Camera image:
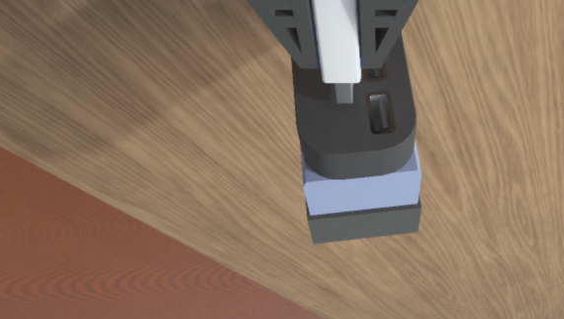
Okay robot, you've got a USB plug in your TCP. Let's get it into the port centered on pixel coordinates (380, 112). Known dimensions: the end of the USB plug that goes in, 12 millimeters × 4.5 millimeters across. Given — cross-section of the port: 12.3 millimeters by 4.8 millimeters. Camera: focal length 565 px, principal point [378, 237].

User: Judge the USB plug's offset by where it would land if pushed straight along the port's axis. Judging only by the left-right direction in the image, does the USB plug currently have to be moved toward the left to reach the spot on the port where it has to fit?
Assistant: No

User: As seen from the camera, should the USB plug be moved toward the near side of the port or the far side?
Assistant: near

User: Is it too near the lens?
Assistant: No

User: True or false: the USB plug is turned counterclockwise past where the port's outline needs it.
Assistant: False

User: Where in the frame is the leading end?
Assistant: [345, 86]

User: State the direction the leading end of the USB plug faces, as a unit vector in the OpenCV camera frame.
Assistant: [0.00, 0.41, 0.91]

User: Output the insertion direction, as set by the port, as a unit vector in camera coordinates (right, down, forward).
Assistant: [0.00, 0.41, 0.91]

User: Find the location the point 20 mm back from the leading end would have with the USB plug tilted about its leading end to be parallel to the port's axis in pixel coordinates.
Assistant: [340, 34]

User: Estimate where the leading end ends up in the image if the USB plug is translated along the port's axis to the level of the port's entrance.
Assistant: [345, 93]
